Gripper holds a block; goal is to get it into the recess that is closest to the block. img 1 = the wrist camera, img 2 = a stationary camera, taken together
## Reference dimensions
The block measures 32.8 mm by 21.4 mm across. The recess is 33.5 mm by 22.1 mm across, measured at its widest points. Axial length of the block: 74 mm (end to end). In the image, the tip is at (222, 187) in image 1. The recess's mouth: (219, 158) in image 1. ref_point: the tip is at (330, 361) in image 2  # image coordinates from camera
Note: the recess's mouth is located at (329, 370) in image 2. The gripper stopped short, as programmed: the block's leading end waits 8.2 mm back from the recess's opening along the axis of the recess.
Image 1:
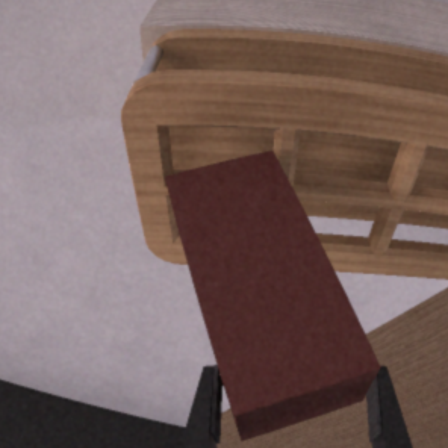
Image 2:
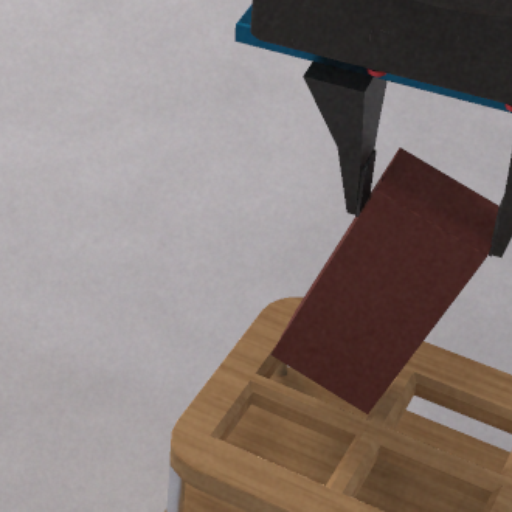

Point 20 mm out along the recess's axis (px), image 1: (213, 202)
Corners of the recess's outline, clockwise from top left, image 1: (163, 130), (276, 133), (270, 186), (170, 183)
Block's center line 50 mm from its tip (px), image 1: (273, 321)
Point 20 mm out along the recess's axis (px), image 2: (337, 321)
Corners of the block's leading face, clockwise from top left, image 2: (295, 310), (388, 367), (367, 415), (270, 355)
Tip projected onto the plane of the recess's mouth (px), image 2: (327, 381)
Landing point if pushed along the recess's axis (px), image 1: (224, 170)
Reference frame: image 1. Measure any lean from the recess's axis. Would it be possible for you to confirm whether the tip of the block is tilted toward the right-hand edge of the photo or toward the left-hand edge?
It is tilted toward the left-hand edge.
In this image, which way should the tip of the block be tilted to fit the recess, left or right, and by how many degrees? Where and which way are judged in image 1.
Right, 19 degrees
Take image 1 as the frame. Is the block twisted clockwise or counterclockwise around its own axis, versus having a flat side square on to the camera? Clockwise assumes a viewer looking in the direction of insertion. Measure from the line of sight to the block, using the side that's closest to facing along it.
Clockwise
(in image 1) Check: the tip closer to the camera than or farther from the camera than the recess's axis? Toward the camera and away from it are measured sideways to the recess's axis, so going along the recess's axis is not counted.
Farther
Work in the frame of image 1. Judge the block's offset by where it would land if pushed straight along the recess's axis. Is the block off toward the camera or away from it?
away
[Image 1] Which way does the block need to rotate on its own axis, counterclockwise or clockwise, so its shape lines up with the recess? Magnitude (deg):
Clockwise, 5 degrees
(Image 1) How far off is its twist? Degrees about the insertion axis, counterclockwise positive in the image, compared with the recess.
+5
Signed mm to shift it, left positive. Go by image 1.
1.9 mm
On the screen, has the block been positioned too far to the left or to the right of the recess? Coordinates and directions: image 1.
It has been positioned too far to the right.
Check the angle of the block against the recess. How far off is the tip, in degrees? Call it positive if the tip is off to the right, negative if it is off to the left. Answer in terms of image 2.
-18°
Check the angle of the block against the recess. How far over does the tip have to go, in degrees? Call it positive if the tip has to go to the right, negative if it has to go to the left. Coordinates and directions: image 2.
+18°
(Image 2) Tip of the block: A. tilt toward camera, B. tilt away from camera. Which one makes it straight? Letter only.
A
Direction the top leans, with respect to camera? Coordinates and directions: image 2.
Toward the camera.
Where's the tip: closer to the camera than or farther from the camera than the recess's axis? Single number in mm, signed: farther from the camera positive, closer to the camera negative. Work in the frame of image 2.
-5.0
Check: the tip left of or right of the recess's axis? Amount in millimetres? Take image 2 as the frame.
Left, 0.1 mm
